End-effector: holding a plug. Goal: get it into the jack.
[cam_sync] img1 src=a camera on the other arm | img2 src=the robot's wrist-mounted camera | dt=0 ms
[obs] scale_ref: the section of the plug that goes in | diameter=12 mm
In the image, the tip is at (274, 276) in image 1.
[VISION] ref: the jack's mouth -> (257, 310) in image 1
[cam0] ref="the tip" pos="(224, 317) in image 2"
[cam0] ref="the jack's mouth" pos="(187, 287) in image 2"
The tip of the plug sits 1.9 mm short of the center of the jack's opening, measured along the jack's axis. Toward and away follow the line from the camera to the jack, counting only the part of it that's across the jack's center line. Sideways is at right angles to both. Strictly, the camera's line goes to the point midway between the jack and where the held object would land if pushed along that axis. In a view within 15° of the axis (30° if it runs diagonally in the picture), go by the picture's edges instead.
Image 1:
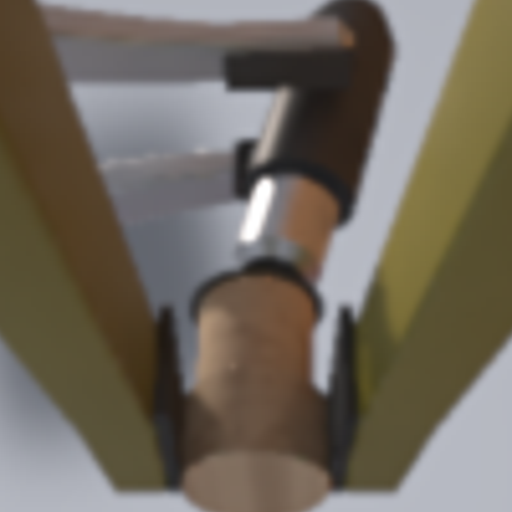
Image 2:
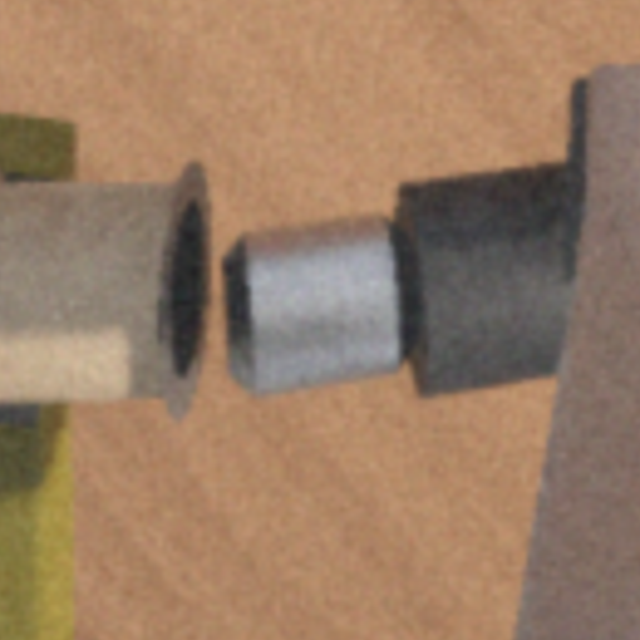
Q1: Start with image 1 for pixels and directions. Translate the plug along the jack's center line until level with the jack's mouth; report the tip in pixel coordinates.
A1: (274, 287)
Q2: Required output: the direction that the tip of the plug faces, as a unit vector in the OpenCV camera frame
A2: [-0.25, 0.86, -0.45]
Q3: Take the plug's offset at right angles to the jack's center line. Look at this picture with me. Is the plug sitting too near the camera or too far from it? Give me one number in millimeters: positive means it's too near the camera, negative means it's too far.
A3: +4.8 mm
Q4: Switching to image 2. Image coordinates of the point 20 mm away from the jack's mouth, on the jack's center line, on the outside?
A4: (463, 282)
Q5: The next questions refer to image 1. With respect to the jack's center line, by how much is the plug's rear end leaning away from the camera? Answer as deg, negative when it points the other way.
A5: -2
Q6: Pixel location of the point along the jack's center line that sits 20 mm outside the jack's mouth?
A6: (257, 199)
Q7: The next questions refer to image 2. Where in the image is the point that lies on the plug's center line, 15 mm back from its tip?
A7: (423, 287)
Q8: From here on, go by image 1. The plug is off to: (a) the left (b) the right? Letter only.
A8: b
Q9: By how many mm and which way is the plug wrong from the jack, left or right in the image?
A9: 2.3 mm right
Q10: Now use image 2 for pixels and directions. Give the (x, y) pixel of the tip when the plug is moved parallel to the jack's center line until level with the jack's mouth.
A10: (198, 318)
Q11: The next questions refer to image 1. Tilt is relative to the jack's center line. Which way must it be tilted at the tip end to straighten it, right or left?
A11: right
